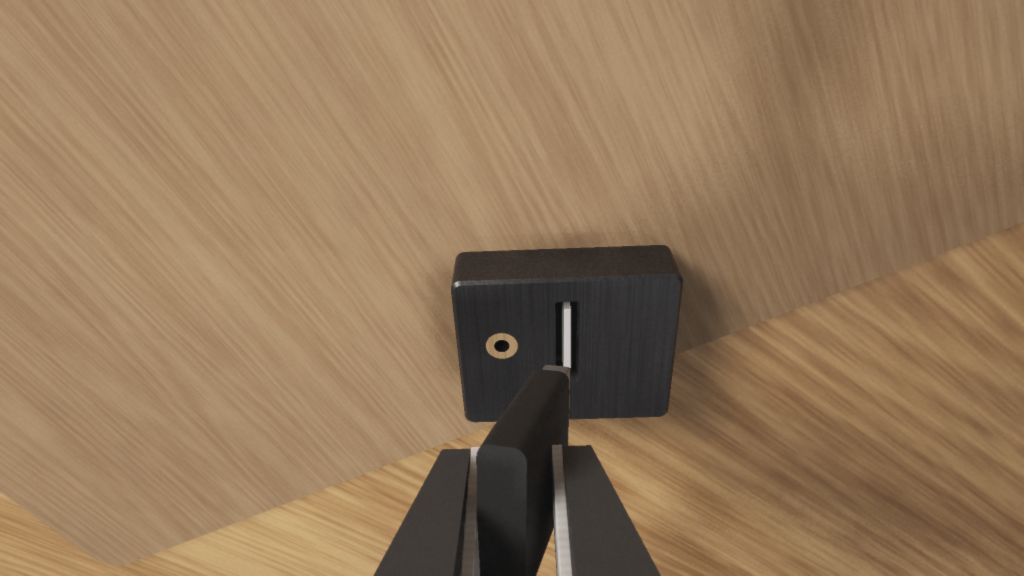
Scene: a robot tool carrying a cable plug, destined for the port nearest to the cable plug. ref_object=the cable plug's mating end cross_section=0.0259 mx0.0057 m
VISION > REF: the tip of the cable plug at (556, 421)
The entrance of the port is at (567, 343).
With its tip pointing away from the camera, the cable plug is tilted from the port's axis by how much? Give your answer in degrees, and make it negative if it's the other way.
22
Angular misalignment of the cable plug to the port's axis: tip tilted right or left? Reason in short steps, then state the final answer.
Tip at (556, 421)
30 mm back along its center line: (522, 487)
If it were straight, that would be at (565, 537)
The difference has a component of 37.1 px left
At about 5.55 px/mm, that's 37.1 / 5.55 = 6.7 mm
Its tail end leans asin(6.7 / 30) = 13° that way, so its tip points right
=> right
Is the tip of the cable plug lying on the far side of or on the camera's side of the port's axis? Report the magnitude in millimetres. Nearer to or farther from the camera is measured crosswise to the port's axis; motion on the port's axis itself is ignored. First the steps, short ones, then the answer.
Tip at (556, 421), port at (567, 343)
Gap along the axis ≈ 28.3 mm
Pushed straight in, it lands at (550, 343)
Its miss has a component of 2.1 px towards the camera
Scale that way ≈ 3.08 px/mm
Offset = 2.1 / 3.08 = 0.7 mm
=> 0.7 mm to the camera's side
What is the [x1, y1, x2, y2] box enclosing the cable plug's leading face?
[542, 364, 570, 476]
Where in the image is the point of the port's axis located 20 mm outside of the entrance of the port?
(573, 396)
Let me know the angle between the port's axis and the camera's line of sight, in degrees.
38
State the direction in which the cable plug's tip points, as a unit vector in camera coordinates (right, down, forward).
[0.27, -0.20, 0.94]
